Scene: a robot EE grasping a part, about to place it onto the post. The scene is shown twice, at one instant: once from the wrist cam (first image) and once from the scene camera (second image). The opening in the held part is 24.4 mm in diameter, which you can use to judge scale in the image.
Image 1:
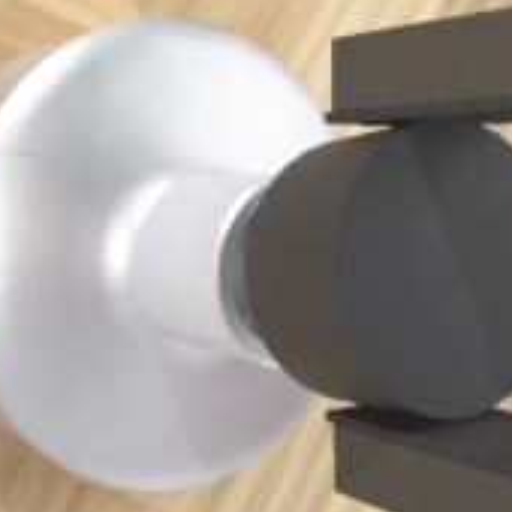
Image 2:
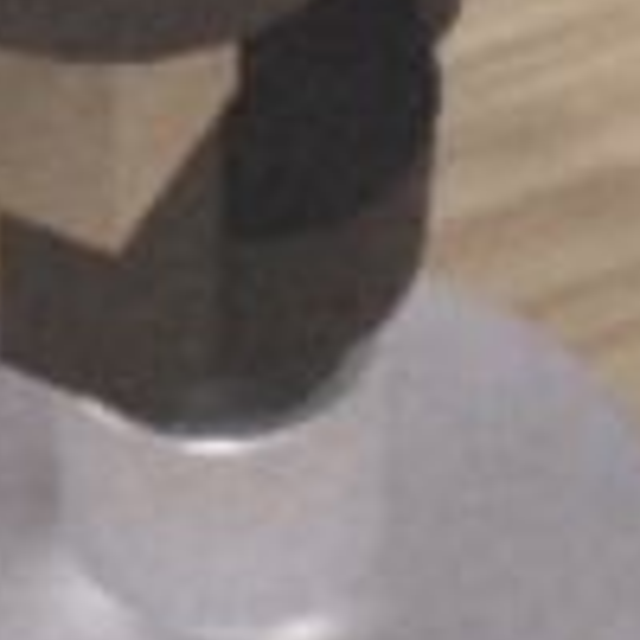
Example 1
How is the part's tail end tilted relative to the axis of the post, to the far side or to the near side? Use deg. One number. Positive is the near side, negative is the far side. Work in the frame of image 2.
7.8
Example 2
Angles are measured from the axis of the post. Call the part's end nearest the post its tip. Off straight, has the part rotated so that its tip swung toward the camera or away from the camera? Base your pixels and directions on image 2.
Away from the camera
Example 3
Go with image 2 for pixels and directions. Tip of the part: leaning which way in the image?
Left
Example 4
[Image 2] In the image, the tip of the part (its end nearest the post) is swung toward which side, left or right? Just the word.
left
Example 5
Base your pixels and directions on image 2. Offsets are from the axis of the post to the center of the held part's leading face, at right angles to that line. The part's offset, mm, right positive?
1 mm
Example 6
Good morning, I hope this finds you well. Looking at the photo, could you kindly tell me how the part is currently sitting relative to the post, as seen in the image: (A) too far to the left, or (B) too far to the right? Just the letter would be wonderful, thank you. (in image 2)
B
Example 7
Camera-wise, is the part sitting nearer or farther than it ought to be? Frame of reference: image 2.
nearer
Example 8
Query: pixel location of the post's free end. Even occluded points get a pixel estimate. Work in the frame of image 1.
(297, 271)
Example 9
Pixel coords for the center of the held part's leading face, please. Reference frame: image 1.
(359, 269)
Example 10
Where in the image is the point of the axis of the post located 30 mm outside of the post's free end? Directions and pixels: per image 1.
(493, 294)
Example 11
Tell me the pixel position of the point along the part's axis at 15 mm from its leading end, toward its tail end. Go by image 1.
(451, 268)
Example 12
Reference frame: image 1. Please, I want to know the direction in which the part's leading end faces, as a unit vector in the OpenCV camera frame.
[-0.64, 0.09, 0.76]
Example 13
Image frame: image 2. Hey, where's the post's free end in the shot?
(217, 327)
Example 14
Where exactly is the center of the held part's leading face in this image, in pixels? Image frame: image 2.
(227, 219)
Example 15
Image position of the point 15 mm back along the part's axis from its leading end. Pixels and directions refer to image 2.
(236, 90)
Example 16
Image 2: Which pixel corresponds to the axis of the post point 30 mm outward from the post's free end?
(206, 28)
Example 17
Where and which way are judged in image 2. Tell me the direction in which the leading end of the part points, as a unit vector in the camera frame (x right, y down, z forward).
[0.04, 0.64, 0.77]
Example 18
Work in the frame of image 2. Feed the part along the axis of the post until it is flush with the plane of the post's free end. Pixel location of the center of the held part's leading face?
(232, 347)
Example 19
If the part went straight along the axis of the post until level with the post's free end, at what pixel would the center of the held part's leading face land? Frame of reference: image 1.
(284, 261)
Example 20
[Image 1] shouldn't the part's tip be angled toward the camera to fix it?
yes
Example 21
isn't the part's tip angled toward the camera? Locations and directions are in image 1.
no
